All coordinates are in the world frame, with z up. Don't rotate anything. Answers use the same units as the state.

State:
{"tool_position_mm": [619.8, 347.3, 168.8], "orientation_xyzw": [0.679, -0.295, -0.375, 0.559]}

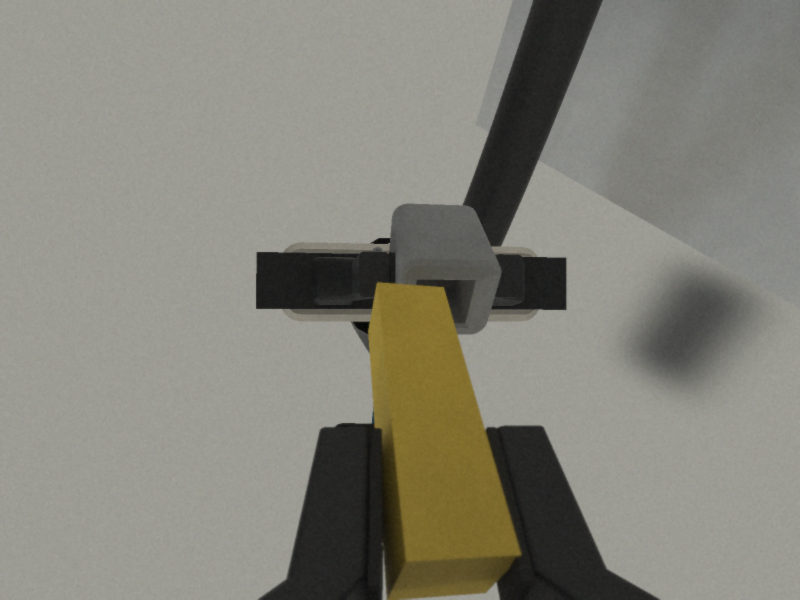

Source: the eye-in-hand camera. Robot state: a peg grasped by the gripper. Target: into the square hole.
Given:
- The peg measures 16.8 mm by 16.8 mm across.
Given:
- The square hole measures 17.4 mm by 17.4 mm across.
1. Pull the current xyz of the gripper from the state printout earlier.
[619.8, 347.3, 168.8]
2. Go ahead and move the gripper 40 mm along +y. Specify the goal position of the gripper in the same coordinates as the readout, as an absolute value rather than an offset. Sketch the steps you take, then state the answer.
Now at [619.8, 347.3, 168.8]
Move by [0.0, 40.0, 0.0]
x: 619.8 + 0.0 = 619.8
y: 347.3 + 40.0 = 387.3
z: 168.8 + 0.0 = 168.8
Answer: [619.8, 387.3, 168.8]
